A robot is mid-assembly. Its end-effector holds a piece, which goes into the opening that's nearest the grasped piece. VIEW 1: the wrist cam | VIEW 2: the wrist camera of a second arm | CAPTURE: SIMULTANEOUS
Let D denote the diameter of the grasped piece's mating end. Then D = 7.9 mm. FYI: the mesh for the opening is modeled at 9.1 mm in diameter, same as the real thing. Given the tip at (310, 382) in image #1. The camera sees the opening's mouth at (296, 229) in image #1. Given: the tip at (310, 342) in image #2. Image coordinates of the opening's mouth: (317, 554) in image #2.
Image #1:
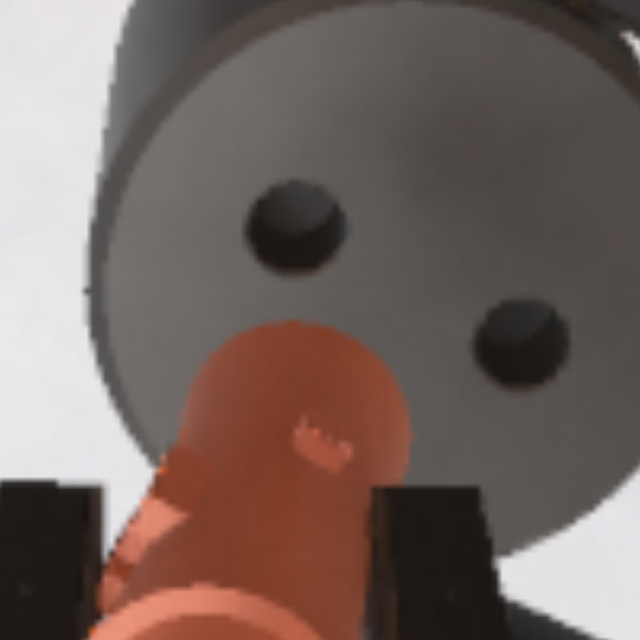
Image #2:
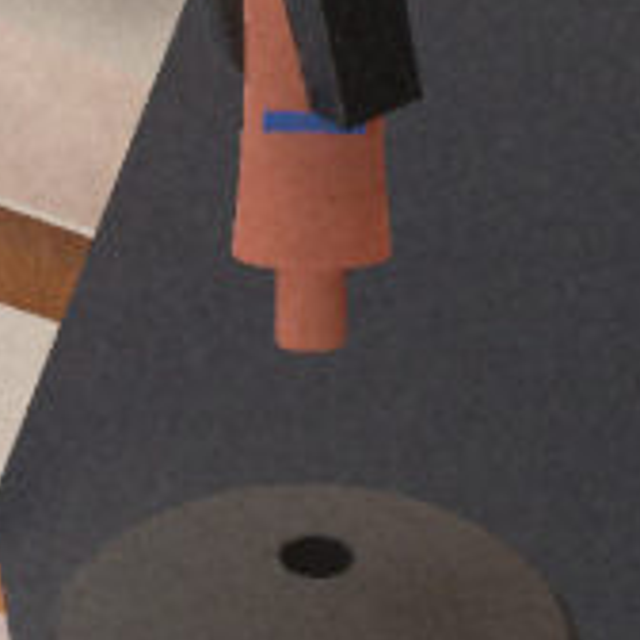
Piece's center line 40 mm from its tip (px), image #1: (243, 616)
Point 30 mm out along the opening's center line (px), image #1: (309, 367)
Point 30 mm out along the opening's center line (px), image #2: (324, 329)
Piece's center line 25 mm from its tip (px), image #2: (312, 122)
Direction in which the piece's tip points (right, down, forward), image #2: [-0.01, 0.98, 0.19]
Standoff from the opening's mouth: 28.8 mm
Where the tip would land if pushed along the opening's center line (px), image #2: (304, 559)
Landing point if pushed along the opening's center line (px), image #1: (297, 248)
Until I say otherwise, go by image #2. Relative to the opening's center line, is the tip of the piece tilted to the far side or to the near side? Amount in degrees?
Near side, 9°
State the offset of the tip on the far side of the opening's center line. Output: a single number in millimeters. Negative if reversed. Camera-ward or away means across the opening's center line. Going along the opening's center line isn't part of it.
-1.1
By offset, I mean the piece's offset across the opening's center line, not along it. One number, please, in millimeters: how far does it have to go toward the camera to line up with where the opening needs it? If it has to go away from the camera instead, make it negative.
-1.1 mm
